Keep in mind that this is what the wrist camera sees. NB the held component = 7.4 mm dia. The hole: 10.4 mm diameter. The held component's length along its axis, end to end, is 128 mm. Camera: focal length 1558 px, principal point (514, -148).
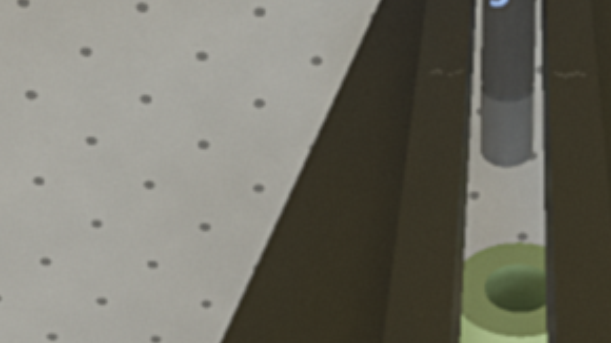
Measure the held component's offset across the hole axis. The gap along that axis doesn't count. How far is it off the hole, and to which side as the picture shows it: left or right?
2.2 mm to the left

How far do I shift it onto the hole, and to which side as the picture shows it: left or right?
2.2 mm to the right

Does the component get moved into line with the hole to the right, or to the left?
right
